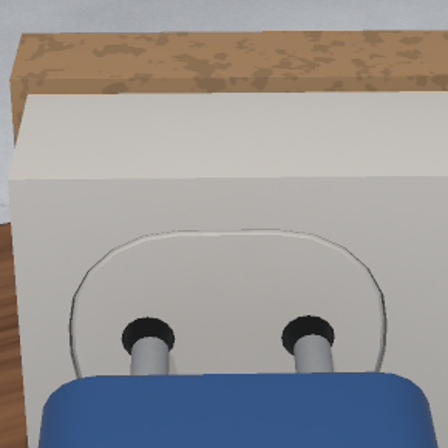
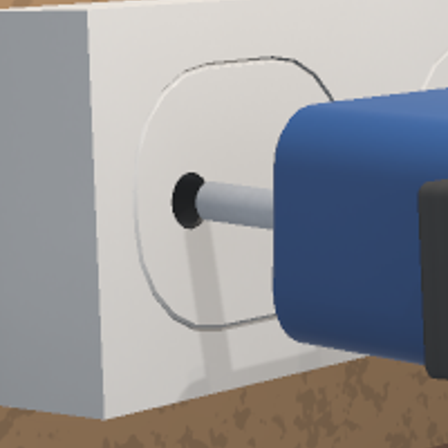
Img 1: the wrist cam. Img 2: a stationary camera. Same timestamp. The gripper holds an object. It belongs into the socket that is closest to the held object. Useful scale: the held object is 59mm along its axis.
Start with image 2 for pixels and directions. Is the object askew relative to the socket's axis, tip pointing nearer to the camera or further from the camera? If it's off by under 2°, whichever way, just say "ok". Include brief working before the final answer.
Tip at (261, 191)
20 mm back along its center line: (402, 210)
If it were straight, that would be at (402, 198)
The difference has a component of 1.5 px further from the camera
At about 5.61 px/mm, that's 1.5 / 5.61 = 0.3 mm
Its rear end leans asin(0.3 / 20) = 1° that way, so its tip points nearer to the camera
=> ok
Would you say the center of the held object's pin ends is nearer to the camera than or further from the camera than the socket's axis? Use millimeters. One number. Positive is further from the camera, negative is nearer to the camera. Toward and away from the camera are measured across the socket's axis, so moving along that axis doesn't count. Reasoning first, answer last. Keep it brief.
Image 2: tip at (261, 191), socket at (246, 192)
Image 1: tip at (231, 347), socket at (228, 338)
Let g be the gap along the axis, d the offset away from image 2's camera, and s the offset downward in image 2
s ≈ -0.1 mm
In image 2 it looks 1.6 mm out along the axis: 0.76 g + 0.65 d = 1.6
In image 1 it looks 0.3 mm across the axis (right is positive): 0.99 d - 0.16 s = 0.3
Solving: g = 1.9 mm, d = 0.3 mm
=> 0.3
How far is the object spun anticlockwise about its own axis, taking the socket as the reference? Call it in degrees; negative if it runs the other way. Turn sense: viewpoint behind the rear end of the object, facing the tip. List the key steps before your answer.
Across its tip, its midline runs from (260, 209) to (261, 173)
Matched to the socket, that would run from (260, 209) to (261, 173)
So it's rolled about 0°
=> 0
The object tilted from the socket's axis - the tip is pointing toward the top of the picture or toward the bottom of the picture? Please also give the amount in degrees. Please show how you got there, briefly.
Tip at (261, 191)
20 mm back along its center line: (402, 210)
If it were straight, that would be at (402, 198)
The difference has a component of 11.9 px toward the bottom of the picture
At about 9.29 px/mm, that's 11.9 / 9.29 = 1.3 mm
Its rear end leans asin(1.3 / 20) = 4° that way, so its tip points toward the top of the picture
=> Up, 4°
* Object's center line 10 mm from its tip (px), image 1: (233, 406)
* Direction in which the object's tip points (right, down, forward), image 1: [-0.02, -0.50, 0.87]
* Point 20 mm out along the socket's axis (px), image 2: (386, 198)
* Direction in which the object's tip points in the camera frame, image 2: [-0.74, -0.04, 0.68]
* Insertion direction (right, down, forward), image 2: [-0.73, 0.03, 0.68]
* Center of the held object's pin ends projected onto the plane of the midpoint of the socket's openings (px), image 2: (248, 191)
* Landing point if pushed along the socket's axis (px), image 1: (230, 337)
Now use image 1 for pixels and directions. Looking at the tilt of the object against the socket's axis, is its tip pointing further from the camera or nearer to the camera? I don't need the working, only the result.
Nearer
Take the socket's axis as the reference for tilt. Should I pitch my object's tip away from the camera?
Yes.
